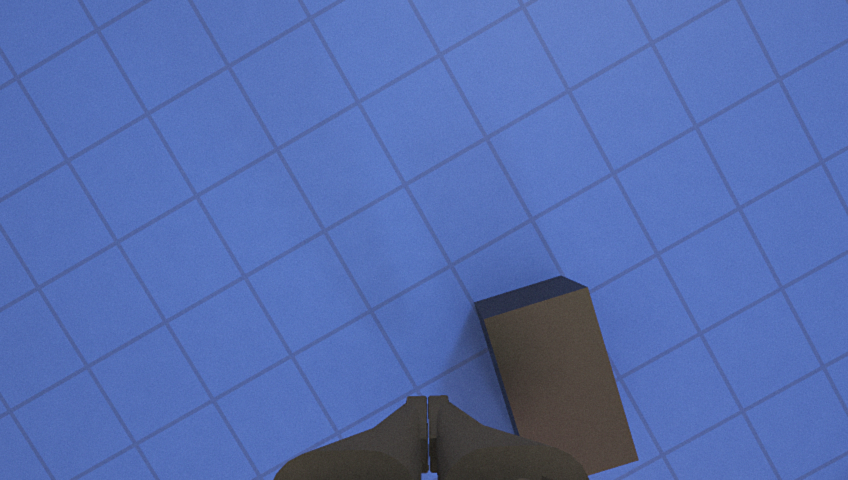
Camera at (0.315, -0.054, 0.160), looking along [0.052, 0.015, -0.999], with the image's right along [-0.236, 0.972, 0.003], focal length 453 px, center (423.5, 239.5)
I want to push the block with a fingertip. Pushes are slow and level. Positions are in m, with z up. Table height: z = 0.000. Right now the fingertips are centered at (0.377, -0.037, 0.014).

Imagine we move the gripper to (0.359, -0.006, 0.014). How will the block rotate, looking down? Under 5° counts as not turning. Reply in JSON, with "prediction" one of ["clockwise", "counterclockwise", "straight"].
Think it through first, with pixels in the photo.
The push goes from (427, 410) to (534, 381).
In the photo, it goes mostly right.
The center of mass is at (549, 375).
The push's line passes through the center of mass.
Pushing right, through the center of mass, slides it with almost no turn.
Answer: {"prediction": "straight"}

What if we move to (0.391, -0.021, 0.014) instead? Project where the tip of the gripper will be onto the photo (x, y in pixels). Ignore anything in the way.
(465, 462)
